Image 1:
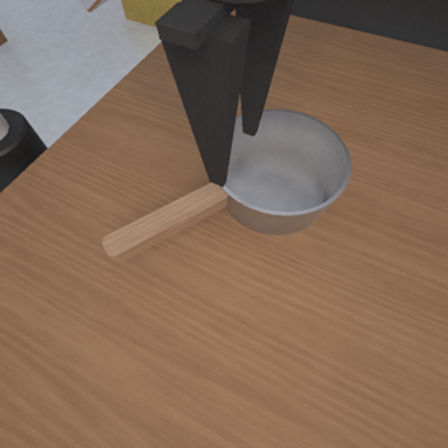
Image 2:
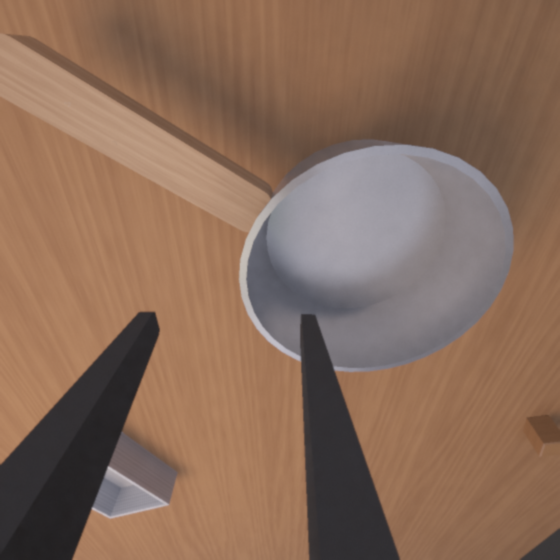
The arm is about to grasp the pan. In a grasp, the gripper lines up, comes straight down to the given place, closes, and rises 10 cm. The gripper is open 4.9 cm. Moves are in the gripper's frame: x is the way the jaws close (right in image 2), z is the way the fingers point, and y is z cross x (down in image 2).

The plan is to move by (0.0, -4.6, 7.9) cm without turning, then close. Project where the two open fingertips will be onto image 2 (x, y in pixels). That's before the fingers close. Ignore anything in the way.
(193, 132) and (298, 133)

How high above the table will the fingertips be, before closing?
2.5 cm

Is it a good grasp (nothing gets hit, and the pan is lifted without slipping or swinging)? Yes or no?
No
